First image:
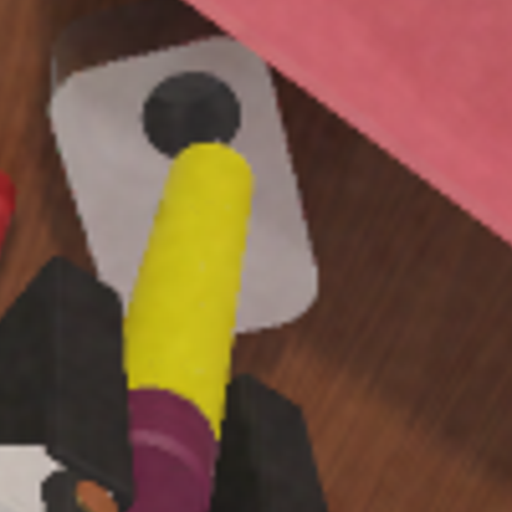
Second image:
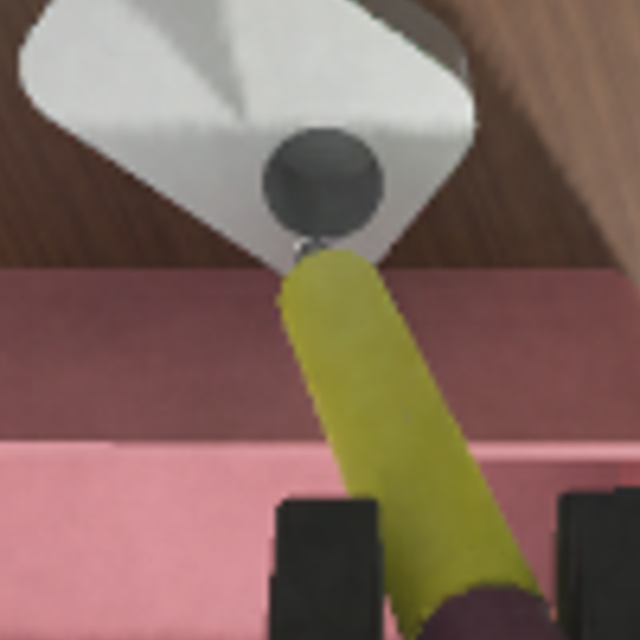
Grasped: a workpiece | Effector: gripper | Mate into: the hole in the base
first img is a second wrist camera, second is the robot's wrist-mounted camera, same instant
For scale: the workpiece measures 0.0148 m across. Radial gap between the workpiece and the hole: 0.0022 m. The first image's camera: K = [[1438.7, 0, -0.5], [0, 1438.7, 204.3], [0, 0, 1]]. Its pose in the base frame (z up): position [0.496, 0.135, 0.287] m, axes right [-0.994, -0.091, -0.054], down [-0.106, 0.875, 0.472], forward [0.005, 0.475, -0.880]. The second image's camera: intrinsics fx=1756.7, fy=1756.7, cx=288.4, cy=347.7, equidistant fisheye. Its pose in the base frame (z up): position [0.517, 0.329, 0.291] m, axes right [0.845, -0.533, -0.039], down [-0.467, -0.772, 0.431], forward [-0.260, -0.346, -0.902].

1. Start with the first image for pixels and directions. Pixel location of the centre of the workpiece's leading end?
[218, 142]
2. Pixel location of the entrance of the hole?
[191, 117]
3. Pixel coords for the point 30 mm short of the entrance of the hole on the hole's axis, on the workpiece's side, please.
[202, 188]
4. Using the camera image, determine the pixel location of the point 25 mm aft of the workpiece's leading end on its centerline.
[208, 190]
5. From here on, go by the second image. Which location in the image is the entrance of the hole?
[323, 184]
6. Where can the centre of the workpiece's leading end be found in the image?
[306, 240]
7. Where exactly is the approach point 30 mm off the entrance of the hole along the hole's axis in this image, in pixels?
[318, 257]
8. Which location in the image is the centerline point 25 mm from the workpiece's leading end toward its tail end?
[335, 306]
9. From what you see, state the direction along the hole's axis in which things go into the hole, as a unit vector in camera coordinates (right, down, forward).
[0.04, -0.43, 0.90]
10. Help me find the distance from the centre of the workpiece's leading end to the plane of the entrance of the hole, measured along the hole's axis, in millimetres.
14.7
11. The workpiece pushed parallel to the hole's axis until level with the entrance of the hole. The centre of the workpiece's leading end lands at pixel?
[309, 206]
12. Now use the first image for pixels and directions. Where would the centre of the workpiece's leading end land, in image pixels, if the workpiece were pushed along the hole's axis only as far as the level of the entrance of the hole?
[212, 110]
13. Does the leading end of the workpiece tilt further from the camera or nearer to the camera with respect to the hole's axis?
further
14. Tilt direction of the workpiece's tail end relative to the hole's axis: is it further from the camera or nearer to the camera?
nearer
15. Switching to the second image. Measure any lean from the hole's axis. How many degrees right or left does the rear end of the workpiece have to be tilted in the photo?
11° left.
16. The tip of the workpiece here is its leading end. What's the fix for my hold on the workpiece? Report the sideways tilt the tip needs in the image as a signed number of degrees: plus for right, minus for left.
11°
